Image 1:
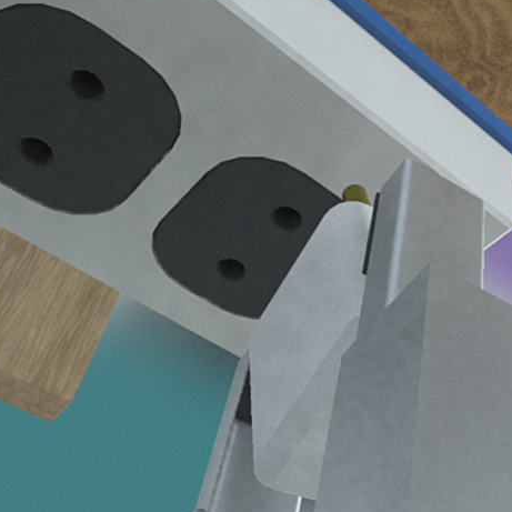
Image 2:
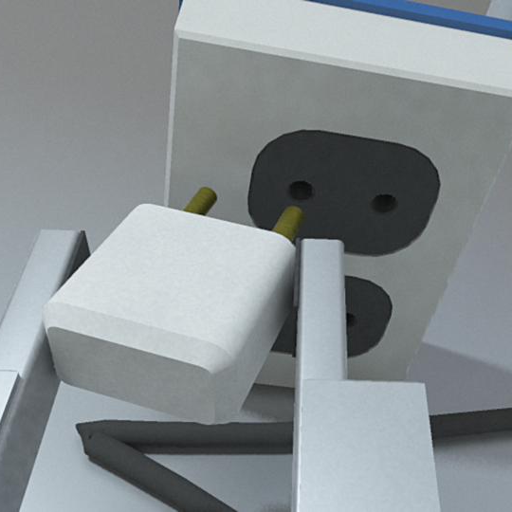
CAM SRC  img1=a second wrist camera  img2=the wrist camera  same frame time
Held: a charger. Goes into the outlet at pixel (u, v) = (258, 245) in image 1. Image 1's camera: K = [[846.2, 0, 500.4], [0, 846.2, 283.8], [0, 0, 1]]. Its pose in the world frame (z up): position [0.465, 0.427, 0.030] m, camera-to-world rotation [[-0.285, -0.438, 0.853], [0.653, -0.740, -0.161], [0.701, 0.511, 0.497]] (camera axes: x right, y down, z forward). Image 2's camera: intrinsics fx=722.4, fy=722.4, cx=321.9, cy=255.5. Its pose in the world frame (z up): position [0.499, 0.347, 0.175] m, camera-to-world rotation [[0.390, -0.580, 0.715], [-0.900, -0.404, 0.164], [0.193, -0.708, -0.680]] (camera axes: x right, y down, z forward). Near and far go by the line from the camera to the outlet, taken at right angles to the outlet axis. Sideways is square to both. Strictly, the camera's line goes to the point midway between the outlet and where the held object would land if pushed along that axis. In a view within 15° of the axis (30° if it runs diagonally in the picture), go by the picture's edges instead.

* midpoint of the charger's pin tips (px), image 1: (327, 236)
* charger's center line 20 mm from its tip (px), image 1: (339, 298)
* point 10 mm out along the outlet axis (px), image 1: (247, 280)
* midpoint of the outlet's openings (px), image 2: (342, 198)
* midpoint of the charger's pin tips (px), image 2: (251, 204)
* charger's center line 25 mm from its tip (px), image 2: (200, 276)
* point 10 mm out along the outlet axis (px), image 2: (343, 227)
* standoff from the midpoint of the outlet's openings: 11 mm
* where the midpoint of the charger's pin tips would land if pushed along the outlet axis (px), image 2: (254, 171)
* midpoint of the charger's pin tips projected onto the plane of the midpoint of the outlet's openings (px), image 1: (335, 198)
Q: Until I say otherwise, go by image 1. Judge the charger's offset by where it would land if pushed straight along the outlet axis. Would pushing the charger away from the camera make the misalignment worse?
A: No
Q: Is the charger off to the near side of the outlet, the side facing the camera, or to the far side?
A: near
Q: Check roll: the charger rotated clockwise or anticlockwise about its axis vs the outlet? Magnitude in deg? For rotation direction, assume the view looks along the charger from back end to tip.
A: 8° anticlockwise
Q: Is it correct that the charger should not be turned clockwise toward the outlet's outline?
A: No
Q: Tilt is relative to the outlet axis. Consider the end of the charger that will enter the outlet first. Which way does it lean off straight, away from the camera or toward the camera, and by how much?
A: Away from the camera, 15°
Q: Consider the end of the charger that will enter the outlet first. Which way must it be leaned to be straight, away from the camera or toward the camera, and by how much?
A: Toward the camera, 15°
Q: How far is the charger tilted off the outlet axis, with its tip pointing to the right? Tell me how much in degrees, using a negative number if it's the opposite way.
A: -11
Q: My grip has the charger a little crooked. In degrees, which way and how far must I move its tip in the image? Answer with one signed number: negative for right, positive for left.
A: -11°
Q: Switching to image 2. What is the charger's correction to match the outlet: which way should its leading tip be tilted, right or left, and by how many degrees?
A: Left, 17 degrees
